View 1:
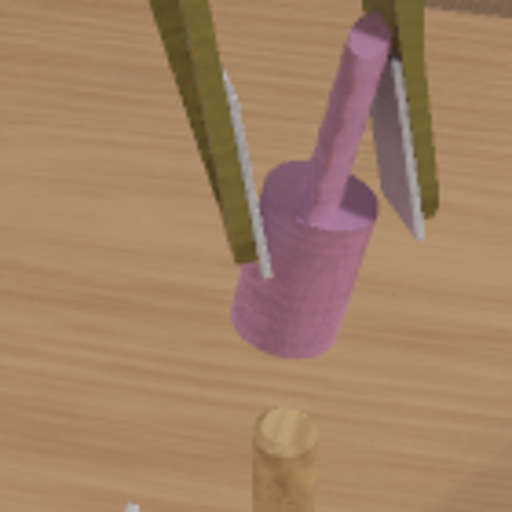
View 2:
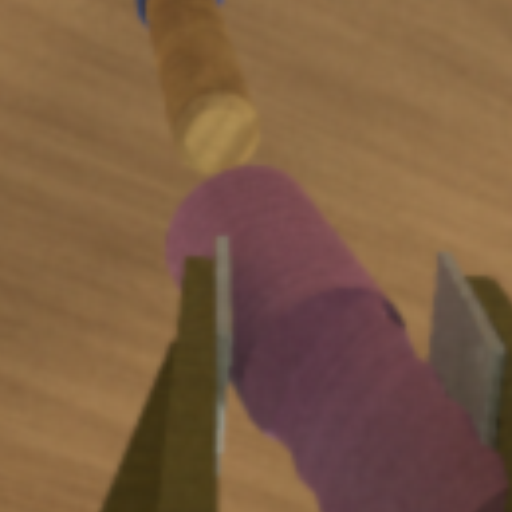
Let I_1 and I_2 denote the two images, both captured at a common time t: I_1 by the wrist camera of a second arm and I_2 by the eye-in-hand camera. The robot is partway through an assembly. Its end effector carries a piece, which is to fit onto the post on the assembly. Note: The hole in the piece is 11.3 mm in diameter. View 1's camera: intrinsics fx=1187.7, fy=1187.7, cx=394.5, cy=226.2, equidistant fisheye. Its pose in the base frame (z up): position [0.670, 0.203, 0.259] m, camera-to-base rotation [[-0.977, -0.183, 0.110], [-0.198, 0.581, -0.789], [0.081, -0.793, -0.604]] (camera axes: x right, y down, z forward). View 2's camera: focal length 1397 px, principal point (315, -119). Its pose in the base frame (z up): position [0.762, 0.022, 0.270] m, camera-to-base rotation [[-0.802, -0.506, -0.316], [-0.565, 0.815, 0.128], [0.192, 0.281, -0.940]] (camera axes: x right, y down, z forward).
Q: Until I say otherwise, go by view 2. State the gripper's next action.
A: Tilt the piece's tail end 11° to the left and 4° toward the viewer, pivoting on its leading end. Move the piece 0.6 mm to the right. Then push it straight on.
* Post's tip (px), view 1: (285, 425)
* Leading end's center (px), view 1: (283, 323)
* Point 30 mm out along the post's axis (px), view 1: (289, 284)
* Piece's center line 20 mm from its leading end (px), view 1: (315, 215)
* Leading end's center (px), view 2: (238, 233)
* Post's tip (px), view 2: (218, 138)
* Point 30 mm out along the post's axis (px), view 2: (256, 273)
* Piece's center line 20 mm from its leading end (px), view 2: (311, 343)
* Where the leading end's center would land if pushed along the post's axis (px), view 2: (212, 137)
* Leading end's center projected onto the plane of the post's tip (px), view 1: (280, 425)
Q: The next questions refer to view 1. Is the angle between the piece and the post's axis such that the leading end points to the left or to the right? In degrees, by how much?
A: Left, 12°
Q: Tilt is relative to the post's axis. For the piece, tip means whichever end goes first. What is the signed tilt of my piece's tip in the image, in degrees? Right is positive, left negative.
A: -12°
